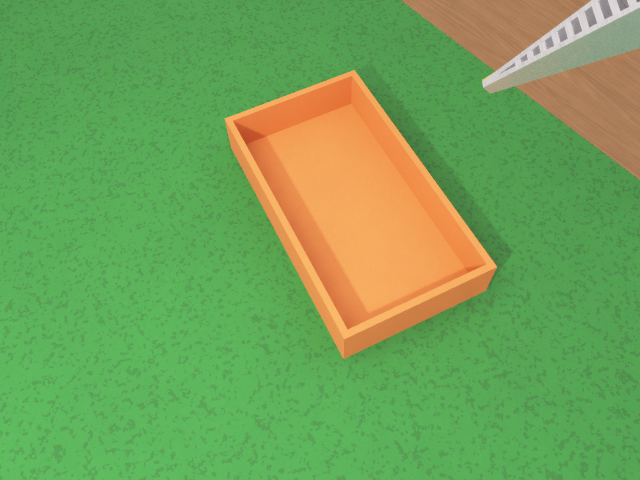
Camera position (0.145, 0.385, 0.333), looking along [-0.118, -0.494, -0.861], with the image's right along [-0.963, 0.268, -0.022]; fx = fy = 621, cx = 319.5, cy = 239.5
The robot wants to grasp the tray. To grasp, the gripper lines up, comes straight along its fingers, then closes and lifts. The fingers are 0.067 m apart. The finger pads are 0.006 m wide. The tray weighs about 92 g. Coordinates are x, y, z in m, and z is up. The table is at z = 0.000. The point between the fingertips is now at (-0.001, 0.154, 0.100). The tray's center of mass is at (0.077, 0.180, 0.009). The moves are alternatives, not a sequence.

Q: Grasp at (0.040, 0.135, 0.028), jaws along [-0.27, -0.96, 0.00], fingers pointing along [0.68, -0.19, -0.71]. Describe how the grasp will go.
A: It slips out as the fingers close.

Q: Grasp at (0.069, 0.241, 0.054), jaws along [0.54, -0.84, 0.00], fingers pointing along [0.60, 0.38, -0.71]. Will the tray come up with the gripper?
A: No

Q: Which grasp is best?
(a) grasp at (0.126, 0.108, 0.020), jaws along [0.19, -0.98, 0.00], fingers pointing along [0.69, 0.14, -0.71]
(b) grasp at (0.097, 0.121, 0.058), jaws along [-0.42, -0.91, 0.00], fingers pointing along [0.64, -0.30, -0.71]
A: (a)

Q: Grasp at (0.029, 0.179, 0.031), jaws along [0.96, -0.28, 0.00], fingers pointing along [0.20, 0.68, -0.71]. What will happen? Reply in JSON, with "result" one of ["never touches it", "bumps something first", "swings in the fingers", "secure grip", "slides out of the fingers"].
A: {"result": "slides out of the fingers"}

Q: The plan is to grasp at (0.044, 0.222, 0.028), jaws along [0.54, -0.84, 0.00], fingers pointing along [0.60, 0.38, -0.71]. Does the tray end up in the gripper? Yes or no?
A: No
